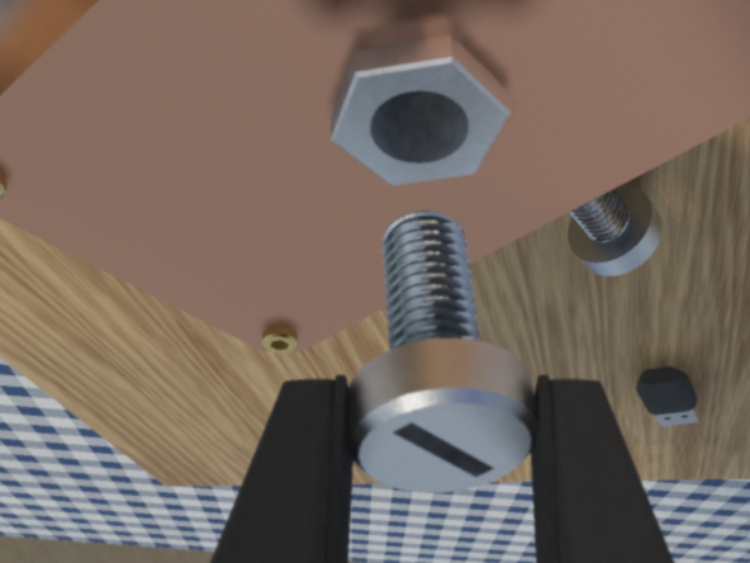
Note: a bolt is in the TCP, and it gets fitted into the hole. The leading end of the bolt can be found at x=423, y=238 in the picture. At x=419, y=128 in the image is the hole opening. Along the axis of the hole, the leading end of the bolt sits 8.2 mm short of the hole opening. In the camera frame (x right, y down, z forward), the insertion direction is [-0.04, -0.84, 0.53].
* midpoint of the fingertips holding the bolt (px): x=442, y=397
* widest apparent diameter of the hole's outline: 99 px
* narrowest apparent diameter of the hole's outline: 72 px
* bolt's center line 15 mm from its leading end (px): x=433, y=339
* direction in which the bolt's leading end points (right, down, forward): [-0.09, -0.79, 0.60]
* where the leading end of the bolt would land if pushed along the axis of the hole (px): x=421, y=185
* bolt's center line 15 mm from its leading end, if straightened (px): x=427, y=346
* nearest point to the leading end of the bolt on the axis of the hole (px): x=421, y=183
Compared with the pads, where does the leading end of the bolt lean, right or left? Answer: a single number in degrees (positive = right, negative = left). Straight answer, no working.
-5
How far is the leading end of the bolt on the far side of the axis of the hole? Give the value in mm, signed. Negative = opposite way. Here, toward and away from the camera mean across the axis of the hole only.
9.5
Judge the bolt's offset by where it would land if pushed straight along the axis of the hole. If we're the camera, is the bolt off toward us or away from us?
away from us
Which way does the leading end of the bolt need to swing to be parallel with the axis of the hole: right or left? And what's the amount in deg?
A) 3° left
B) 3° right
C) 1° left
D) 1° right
B
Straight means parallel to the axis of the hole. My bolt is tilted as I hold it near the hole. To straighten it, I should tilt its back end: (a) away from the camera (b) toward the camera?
a
